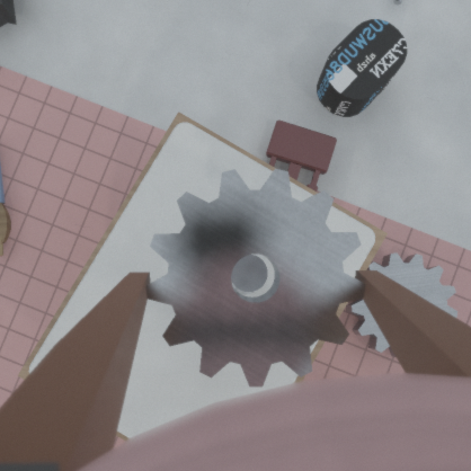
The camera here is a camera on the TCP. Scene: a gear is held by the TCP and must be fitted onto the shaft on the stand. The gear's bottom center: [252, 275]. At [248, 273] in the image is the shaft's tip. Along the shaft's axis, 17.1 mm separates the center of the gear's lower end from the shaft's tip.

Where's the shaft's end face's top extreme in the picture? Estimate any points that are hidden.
[248, 254]
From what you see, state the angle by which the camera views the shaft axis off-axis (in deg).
5
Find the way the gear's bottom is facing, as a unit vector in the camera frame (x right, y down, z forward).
[0.00, -0.06, 1.00]
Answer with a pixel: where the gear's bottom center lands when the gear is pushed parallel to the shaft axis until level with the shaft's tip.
[249, 278]
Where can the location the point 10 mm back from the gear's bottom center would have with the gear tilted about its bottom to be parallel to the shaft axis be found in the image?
[254, 272]
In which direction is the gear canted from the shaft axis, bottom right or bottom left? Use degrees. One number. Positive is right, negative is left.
0
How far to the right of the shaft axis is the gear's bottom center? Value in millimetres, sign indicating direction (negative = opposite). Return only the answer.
0.1
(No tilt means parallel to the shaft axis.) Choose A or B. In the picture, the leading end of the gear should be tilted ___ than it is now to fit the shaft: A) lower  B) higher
A
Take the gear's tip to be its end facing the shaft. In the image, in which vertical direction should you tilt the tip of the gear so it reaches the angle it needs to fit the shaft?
Down
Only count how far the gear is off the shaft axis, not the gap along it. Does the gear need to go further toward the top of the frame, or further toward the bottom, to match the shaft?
Further toward the top
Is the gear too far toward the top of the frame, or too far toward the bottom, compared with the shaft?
Too far toward the bottom
